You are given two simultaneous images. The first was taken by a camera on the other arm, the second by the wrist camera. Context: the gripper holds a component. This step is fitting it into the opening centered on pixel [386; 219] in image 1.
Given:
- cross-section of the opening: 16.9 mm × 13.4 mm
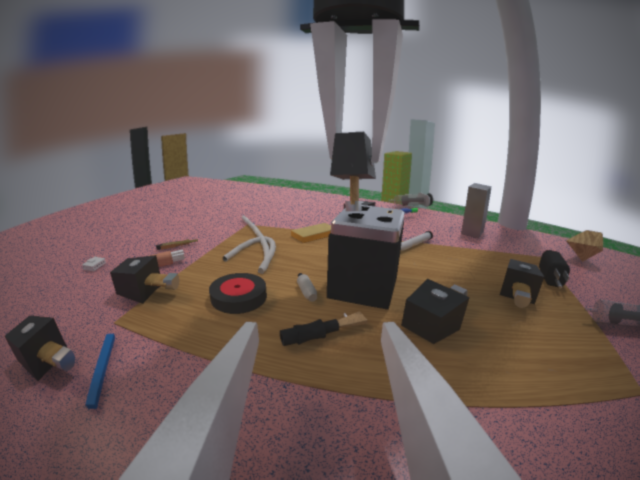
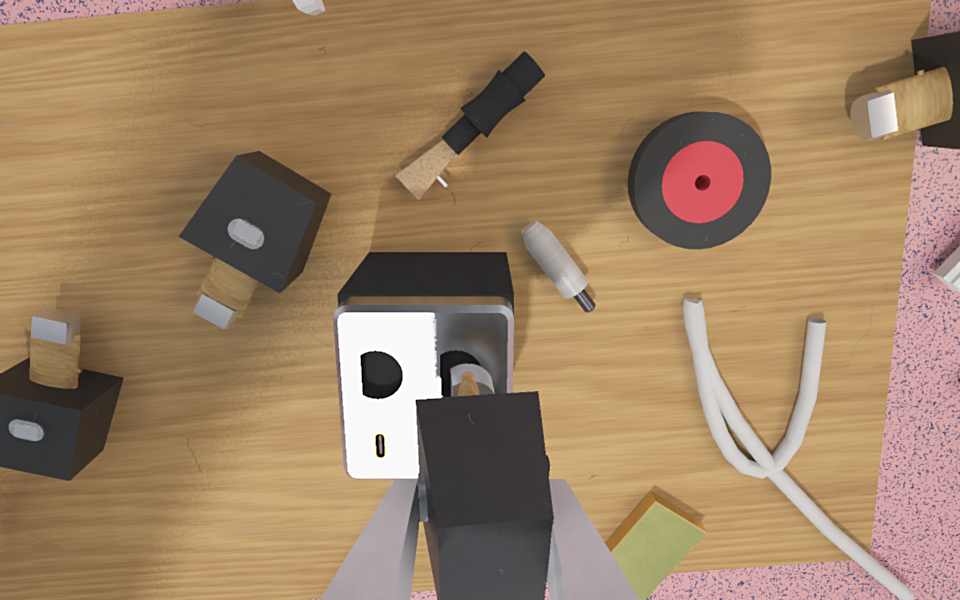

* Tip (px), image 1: (354, 211)
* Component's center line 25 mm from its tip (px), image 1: (354, 182)
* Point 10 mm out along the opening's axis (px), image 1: (387, 207)
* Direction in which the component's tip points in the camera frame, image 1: [0.01, 0.99, 0.10]
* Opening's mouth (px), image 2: (376, 375)
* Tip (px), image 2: (465, 383)
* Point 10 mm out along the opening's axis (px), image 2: (371, 388)
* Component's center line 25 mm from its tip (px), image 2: (474, 440)
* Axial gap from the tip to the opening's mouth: 0.3 cm
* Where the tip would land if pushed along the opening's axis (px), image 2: (465, 379)
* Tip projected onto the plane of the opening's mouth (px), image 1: (354, 214)

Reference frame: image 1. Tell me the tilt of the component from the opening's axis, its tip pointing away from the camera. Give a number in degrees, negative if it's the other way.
-15

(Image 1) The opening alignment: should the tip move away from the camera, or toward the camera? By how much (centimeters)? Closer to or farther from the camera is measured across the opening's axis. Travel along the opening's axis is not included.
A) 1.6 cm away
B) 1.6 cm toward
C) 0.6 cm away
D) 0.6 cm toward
D

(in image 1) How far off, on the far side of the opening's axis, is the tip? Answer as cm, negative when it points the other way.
0.6

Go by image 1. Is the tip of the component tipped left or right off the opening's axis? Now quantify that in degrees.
4° right

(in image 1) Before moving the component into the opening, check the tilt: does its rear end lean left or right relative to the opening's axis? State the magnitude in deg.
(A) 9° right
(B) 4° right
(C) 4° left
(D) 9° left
C

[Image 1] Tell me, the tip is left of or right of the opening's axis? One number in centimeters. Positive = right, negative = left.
-2.7

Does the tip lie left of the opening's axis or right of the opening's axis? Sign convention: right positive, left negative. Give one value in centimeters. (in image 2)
2.8

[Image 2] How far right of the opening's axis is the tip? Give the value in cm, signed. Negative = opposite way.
2.8
